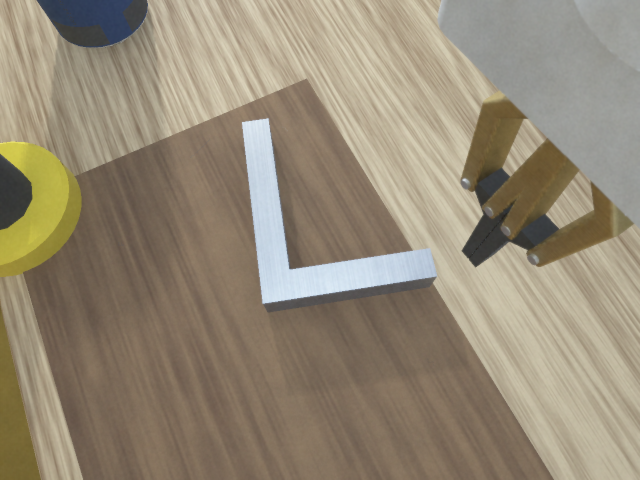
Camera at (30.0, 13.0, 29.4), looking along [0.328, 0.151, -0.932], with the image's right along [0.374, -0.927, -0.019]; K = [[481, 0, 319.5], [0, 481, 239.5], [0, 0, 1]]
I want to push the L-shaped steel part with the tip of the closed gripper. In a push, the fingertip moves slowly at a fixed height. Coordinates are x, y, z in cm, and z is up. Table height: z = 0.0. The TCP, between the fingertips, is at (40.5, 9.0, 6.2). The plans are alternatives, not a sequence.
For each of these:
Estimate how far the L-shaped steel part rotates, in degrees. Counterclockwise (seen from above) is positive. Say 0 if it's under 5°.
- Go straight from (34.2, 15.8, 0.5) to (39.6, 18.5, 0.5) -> 0
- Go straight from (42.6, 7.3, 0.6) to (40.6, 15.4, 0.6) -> 0
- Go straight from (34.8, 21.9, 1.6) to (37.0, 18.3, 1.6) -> 15
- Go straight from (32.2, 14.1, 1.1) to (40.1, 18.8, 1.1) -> 0
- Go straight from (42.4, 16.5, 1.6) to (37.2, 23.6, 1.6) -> 20
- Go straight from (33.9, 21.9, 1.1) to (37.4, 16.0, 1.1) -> 29
